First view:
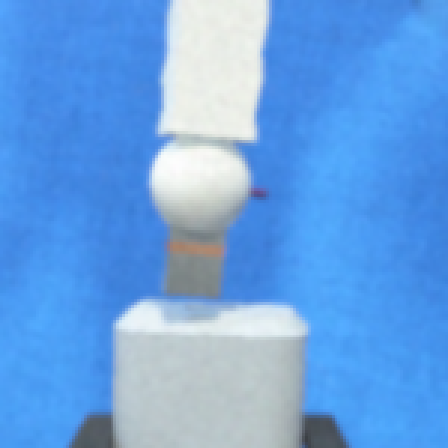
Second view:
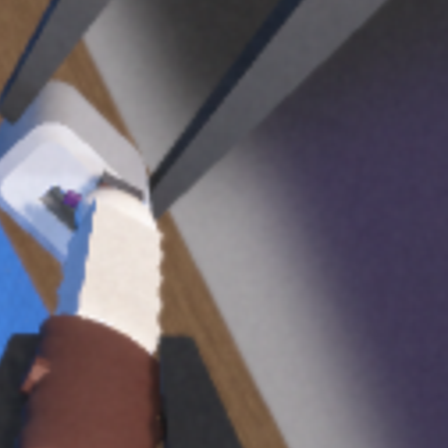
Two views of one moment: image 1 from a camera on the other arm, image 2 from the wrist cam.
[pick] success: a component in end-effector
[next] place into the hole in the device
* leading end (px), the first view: (190, 295)
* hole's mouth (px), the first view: (216, 307)
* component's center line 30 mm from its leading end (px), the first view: (215, 30)
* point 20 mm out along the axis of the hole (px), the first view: (222, 145)
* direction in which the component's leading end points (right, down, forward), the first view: [-0.10, 0.98, 0.15]
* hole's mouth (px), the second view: (64, 209)
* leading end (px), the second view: (119, 187)
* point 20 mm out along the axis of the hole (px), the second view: (61, 272)
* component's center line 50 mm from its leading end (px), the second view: (100, 366)
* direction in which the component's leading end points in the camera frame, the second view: [0.07, -0.39, 0.92]
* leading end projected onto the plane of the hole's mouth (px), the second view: (119, 181)
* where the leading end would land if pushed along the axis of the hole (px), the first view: (189, 315)
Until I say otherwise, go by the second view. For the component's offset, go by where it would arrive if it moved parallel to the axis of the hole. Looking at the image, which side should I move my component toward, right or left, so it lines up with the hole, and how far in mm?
Left, 8.0 mm
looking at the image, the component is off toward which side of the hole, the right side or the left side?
the right side
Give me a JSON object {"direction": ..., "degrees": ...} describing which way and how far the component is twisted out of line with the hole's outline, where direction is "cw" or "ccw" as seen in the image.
{"direction": "ccw", "degrees": 17}
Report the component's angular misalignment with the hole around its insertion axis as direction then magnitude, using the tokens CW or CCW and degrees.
CCW 17
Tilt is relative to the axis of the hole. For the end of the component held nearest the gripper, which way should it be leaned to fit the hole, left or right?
right
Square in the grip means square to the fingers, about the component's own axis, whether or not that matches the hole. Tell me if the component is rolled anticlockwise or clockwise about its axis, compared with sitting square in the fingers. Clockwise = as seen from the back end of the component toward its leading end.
clockwise
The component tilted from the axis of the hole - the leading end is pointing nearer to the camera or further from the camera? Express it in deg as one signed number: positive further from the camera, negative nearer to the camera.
1
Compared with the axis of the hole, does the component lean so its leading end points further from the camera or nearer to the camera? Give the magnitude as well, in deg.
further, 1 degree
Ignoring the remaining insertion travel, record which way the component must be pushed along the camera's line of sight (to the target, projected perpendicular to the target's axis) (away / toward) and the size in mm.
Away, 4.3 mm
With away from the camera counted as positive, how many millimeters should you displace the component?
4.3 mm
